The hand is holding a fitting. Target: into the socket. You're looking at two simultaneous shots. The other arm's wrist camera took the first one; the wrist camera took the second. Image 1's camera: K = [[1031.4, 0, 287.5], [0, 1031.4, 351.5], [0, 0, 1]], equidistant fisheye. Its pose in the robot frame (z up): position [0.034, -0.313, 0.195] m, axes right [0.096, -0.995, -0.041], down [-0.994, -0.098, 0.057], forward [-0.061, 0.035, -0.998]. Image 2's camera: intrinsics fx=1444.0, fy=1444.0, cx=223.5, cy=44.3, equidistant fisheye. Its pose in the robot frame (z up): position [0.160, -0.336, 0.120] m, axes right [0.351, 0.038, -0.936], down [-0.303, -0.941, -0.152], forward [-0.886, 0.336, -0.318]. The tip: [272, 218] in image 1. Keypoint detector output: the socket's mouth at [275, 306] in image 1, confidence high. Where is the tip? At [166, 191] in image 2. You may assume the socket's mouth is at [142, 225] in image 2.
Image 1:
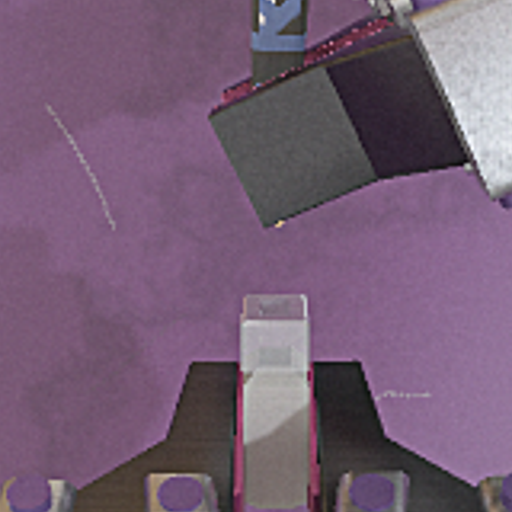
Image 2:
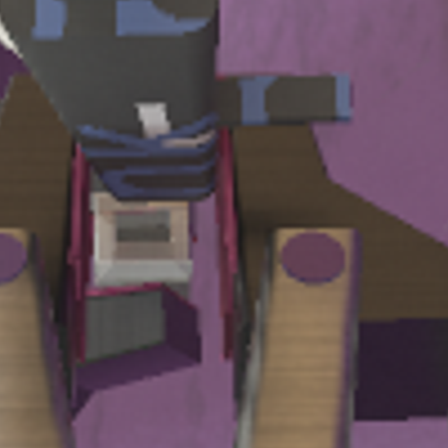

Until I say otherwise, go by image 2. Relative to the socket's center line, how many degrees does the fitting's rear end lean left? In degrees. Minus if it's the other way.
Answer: 5
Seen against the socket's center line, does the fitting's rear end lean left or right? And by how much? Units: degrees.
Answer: Left, 5 deg
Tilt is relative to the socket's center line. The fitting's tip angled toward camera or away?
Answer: away
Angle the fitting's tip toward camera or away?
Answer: toward
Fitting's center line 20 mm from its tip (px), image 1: [279, 38]
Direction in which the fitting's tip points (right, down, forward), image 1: [-0.04, 0.89, 0.44]
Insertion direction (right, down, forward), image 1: [0.00, 0.93, 0.36]
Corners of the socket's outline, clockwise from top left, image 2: [114, 210], [169, 209], [170, 240], [114, 242]
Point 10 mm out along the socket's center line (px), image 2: [141, 192]
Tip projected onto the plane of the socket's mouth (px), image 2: [165, 222]
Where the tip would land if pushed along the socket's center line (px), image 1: [273, 300]
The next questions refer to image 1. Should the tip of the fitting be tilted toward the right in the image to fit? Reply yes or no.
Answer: yes
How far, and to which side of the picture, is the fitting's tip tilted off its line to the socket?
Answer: 2° to the left
